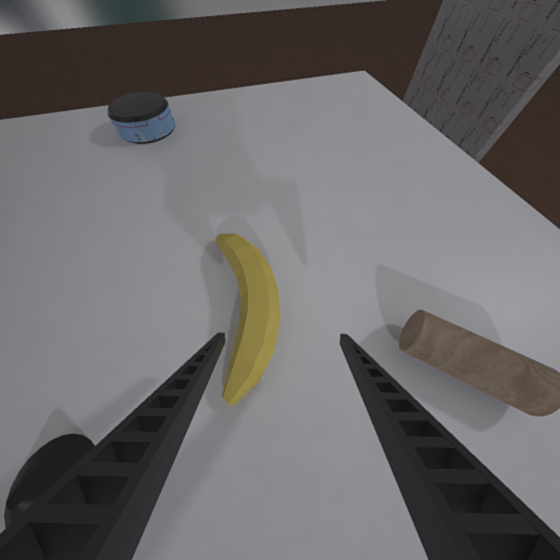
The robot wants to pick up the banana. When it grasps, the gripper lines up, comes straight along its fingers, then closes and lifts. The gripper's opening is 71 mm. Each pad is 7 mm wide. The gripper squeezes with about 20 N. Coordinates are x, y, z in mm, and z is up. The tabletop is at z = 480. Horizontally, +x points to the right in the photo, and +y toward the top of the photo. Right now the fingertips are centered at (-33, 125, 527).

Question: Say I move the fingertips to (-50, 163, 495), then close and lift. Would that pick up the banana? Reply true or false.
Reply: true
